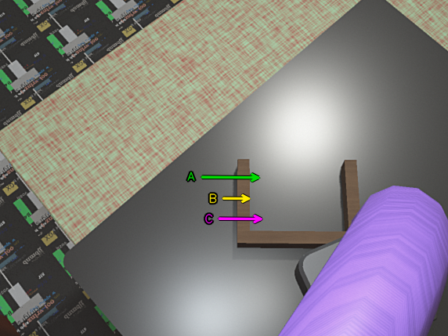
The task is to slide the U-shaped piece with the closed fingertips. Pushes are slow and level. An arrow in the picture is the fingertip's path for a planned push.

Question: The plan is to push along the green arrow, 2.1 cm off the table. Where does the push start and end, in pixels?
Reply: From (202, 177) to (258, 177)

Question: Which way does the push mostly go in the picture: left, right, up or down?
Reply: right

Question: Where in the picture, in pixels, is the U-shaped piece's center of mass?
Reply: (297, 216)

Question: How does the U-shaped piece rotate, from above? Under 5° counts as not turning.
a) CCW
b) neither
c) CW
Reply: c
